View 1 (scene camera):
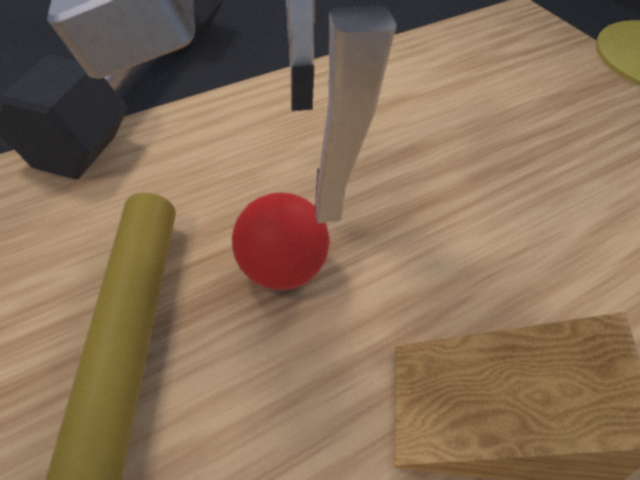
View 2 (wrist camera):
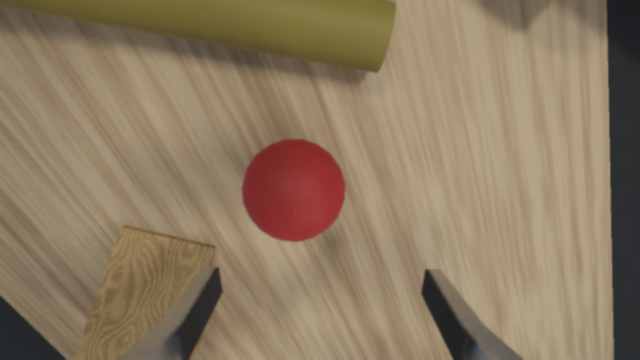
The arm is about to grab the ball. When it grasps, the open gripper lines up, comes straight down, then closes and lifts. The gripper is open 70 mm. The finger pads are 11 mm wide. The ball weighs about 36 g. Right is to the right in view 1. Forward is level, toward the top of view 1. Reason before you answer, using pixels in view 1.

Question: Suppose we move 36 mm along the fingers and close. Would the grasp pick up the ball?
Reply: Open fingertips: (300, 164) and (322, 264)
Their height above the table: 30 mm
Way in: clear.
The fingers overlap it by 15 mm from their tips.
They only catch its edge, so the first finger pushes it aside.
Answer: No.
